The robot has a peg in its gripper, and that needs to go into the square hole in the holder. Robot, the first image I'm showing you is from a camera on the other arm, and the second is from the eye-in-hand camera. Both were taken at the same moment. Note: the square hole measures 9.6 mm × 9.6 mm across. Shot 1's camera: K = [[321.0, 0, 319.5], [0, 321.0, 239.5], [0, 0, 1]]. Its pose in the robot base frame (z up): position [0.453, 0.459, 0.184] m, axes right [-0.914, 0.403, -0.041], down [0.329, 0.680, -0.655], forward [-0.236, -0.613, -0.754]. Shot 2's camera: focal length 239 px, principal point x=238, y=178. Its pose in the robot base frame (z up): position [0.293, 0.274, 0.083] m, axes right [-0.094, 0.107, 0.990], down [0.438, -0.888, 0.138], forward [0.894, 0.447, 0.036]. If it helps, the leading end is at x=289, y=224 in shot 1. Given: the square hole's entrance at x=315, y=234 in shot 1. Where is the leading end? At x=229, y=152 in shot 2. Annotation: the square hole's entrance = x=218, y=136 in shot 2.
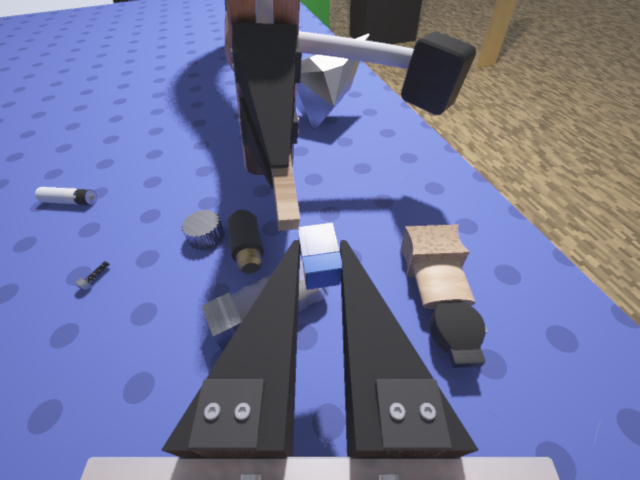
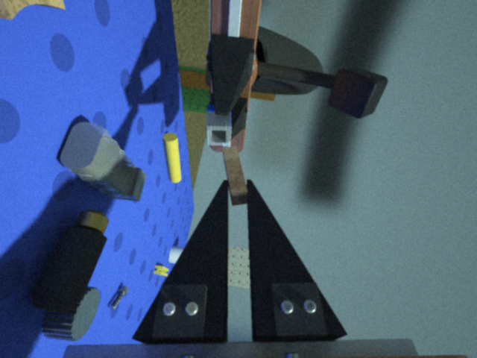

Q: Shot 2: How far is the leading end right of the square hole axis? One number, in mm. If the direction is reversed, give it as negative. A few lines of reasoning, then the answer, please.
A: Leading end at x=229, y=152, square hole at x=218, y=136
Gap along the axis ≈ 1.8 mm
Pushed straight in, it lands at x=229, y=150
Its miss has a component of 10.6 px right
Scale that way ≈ 1.53 px/mm
Offset = 10.6 / 1.53 = 6.9 mm
Final answer: 6.9
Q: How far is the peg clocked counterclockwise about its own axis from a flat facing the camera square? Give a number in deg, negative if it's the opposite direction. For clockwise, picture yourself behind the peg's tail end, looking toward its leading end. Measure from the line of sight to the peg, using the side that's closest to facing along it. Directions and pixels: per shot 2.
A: -7
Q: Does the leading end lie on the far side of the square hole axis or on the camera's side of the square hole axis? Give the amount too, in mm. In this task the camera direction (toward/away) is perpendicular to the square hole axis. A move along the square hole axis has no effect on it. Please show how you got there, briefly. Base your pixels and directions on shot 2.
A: Shot 2: leading end at x=229, y=152, square hole at x=218, y=136
Shot 1: leading end at x=289, y=224, square hole at x=315, y=234
Let g be the gap along the axis, d the offset away from shot 2's camera, and s the offset to the right in shot 2
s ≈ 7.0 mm
In shot 2 it looks 10.1 mm out along the axis: 0.64 g + 0.77 d - 0.03 s = 10.1
In shot 1 it looks -10.5 mm across the axis (right is positive): -0.99 d + 0.16 s = -10.5
Solving: g = 2.0 mm, d = 11.7 mm
Final answer: far side, 11.7 mm
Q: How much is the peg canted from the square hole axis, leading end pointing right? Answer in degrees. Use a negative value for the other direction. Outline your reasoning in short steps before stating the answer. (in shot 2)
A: Leading end at x=229, y=152
30 mm back along its center line: x=237, y=186
If it were straight, that would be at x=231, y=187
The difference has a component of 6.1 px right
At about 1.69 px/mm, that's 6.1 / 1.69 = 3.6 mm
Its tail end leans asin(3.6 / 30) = 7° that way, so its leading end points left
Final answer: -7
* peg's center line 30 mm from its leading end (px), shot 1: x=282, y=172
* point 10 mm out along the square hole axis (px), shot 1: x=311, y=217
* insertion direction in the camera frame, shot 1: [0.17, 0.82, -0.55]
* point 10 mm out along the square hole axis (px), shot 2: x=218, y=147
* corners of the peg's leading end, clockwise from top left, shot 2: x=222, y=147, x=236, y=146, x=236, y=156, x=223, y=157
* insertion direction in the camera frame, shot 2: [-0.05, -0.76, 0.64]
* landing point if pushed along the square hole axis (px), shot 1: x=289, y=228
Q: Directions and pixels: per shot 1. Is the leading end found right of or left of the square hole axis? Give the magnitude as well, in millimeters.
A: left, 10.9 mm
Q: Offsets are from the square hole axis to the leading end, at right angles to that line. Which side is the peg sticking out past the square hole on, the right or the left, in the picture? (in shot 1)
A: left
